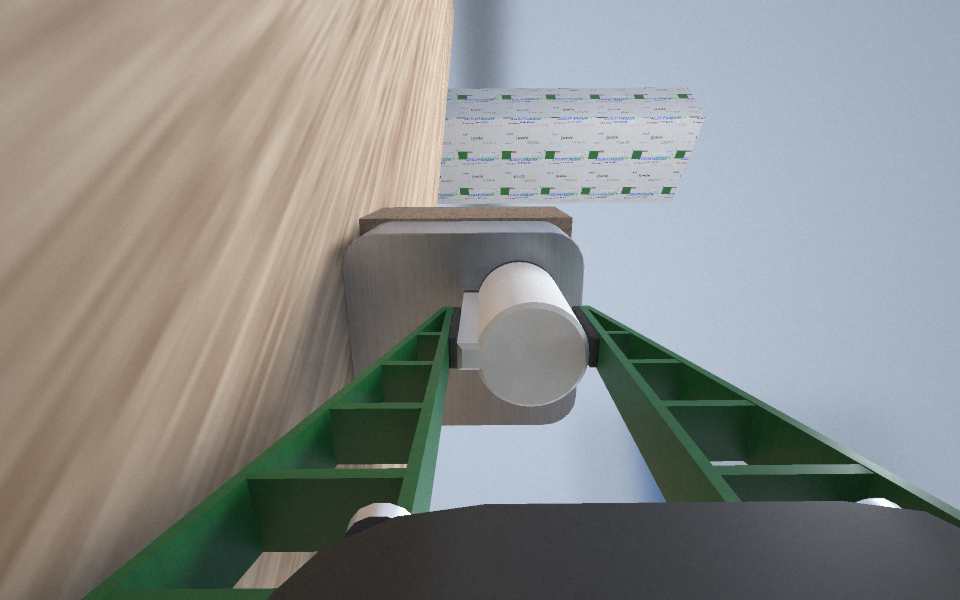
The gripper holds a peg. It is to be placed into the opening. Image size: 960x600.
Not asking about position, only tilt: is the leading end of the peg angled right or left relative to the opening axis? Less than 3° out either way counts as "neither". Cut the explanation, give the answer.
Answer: neither
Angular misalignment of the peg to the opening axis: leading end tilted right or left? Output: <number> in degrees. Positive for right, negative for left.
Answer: 0
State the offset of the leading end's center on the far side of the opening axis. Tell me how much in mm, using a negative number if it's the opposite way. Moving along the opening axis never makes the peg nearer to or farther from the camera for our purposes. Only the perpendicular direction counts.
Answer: 0
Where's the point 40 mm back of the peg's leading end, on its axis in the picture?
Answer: x=530, y=347
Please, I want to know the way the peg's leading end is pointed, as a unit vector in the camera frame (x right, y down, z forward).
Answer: [0.00, -0.31, 0.95]
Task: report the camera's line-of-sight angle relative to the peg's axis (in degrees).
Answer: 18°
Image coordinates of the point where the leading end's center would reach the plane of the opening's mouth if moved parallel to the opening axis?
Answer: x=517, y=300
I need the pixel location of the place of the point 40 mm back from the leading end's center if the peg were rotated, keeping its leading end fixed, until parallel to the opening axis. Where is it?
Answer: x=530, y=347
